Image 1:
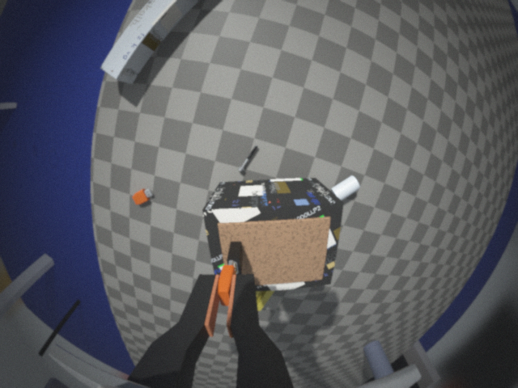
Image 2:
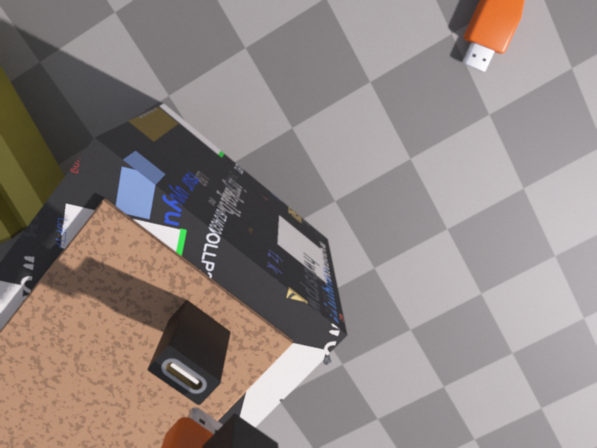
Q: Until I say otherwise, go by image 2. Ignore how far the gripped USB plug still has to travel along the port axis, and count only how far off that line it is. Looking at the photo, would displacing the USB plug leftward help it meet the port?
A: Yes
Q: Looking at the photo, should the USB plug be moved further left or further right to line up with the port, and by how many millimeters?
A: Further left, 6.6 mm
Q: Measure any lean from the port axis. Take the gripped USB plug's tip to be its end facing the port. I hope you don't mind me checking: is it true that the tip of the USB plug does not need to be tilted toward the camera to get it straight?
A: No
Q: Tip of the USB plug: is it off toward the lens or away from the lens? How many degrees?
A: Away from the lens, 3°
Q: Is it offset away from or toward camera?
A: Away
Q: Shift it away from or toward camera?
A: Toward
